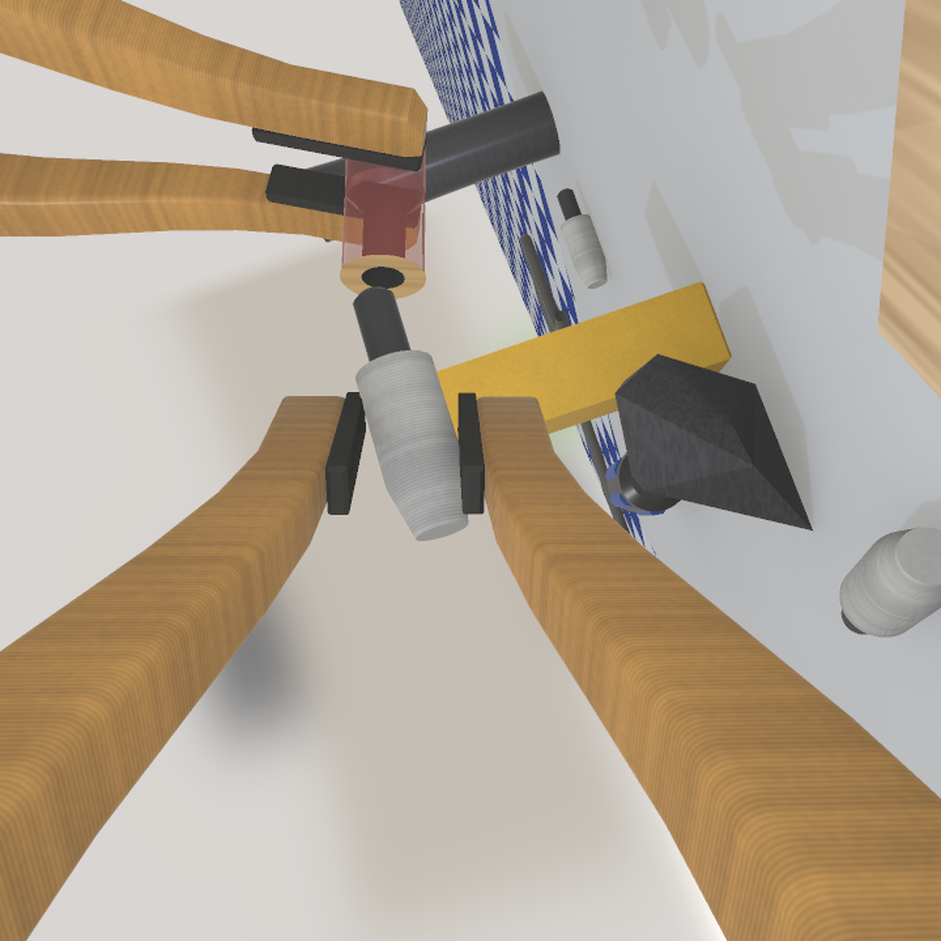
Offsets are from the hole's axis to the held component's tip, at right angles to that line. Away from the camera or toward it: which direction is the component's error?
Toward the camera.

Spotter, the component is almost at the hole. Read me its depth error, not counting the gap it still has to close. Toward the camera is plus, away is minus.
+6 mm

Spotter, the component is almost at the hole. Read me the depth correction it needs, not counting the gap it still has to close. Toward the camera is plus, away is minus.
-6 mm

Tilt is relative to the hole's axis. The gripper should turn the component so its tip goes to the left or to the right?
So the tip goes to the right.

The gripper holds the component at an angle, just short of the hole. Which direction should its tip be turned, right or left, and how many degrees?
Right, 16 degrees

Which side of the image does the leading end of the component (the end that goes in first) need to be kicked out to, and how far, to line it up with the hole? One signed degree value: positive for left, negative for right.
-16°

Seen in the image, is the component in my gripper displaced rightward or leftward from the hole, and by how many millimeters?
Leftward, 1 mm
